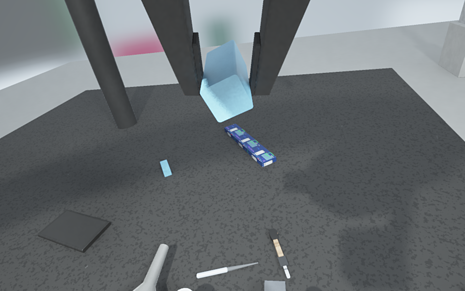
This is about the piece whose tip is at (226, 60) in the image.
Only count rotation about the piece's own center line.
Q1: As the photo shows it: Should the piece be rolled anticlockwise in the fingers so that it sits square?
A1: No
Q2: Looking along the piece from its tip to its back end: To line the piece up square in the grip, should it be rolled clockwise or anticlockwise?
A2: Anticlockwise
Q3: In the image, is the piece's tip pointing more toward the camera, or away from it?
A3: Away
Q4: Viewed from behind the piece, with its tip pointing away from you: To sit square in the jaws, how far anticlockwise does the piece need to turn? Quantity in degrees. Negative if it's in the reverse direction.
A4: -27
